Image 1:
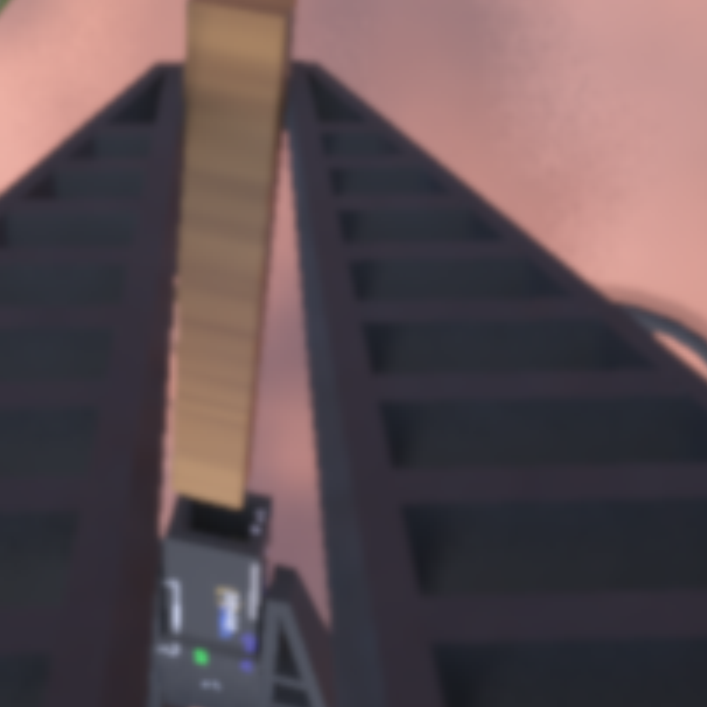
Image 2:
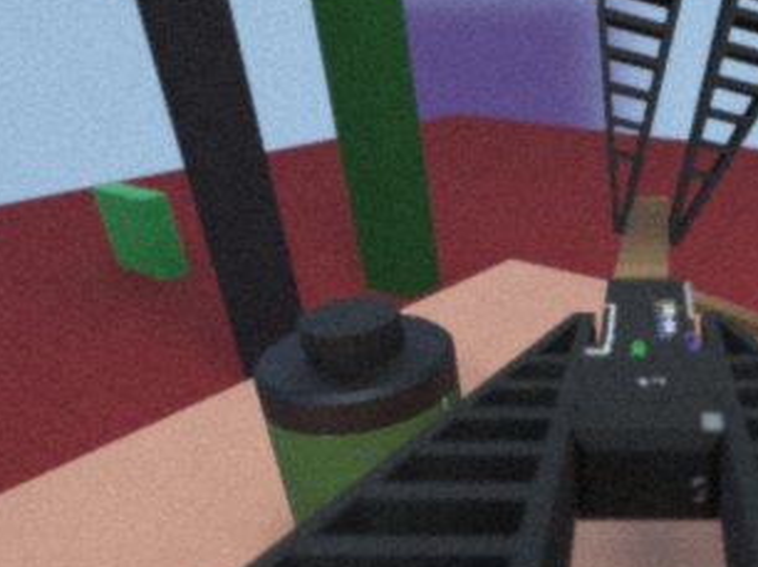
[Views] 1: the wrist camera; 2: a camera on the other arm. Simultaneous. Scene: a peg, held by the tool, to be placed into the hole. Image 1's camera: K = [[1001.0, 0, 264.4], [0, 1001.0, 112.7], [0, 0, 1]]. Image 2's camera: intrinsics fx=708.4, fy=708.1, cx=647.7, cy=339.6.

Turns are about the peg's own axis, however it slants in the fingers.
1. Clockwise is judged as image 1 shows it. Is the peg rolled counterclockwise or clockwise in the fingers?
clockwise
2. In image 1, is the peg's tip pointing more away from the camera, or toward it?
away
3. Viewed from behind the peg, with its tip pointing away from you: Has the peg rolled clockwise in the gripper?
yes
